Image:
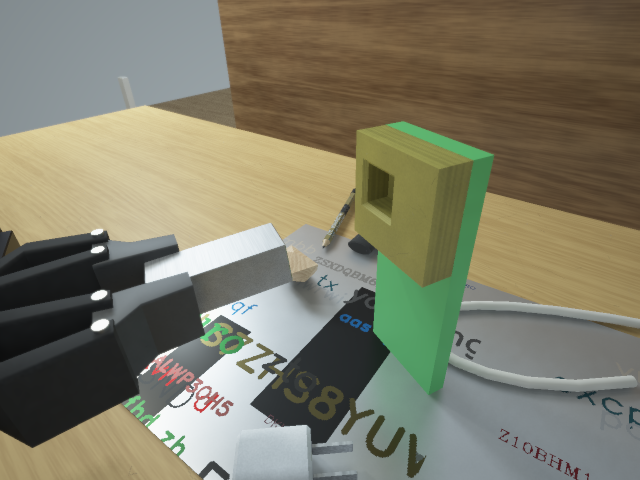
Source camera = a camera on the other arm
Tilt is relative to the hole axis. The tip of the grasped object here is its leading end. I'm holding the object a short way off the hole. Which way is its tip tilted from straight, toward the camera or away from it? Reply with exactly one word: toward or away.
toward

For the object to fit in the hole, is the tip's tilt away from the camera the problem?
No

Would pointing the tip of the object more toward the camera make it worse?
Yes

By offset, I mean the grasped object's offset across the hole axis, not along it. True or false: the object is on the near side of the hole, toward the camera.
False

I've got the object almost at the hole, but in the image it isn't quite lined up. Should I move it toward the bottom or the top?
top

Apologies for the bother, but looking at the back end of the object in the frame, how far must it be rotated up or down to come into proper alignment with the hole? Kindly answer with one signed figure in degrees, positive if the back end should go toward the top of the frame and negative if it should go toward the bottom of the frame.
+2°
